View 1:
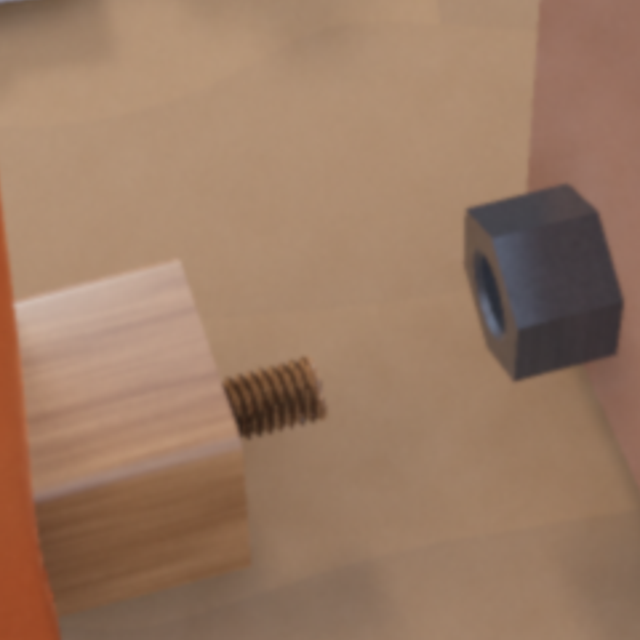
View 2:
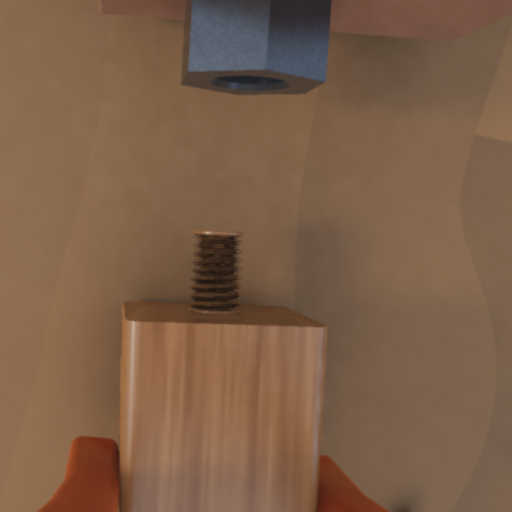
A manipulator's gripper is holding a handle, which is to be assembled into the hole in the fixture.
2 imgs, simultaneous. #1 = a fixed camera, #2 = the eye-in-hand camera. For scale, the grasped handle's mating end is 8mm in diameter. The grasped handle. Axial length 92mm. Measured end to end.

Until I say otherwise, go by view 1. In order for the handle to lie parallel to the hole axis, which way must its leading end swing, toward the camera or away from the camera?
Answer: Toward

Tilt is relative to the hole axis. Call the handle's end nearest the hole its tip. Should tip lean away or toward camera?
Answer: toward

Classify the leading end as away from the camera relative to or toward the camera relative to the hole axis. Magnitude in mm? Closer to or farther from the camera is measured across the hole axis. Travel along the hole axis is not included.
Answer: 10 mm away

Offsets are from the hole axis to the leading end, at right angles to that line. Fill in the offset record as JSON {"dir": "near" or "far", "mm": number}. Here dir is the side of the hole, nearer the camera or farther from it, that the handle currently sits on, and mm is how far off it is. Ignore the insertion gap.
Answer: {"dir": "far", "mm": 10}

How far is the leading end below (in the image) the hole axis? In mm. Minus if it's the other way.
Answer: 5
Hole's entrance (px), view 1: (489, 295)
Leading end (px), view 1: (317, 387)
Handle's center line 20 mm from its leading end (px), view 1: (148, 431)
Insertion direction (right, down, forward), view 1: [0.96, -0.24, 0.15]
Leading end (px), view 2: (218, 230)
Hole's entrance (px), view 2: (249, 83)
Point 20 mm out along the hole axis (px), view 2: (239, 233)
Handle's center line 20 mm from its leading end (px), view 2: (212, 363)
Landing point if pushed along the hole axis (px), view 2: (227, 95)
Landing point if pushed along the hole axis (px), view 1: (482, 344)
